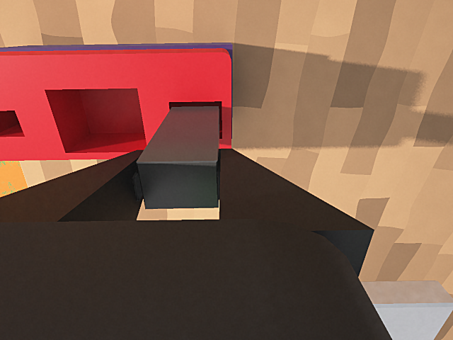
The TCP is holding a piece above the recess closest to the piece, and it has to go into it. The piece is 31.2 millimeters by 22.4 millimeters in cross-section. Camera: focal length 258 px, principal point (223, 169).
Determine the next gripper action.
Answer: It's lined up and straight, so push it straight in.
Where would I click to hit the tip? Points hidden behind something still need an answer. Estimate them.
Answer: (196, 122)
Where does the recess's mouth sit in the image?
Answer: (196, 121)
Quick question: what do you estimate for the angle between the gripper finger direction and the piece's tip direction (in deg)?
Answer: 0 degrees
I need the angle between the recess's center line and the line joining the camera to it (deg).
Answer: 18 degrees
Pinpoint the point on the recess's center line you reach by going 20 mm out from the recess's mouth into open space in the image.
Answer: (193, 131)
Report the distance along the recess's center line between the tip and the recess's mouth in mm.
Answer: 0.2 mm
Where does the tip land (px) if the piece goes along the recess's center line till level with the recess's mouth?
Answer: (196, 122)
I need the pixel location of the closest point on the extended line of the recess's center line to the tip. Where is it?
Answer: (196, 121)
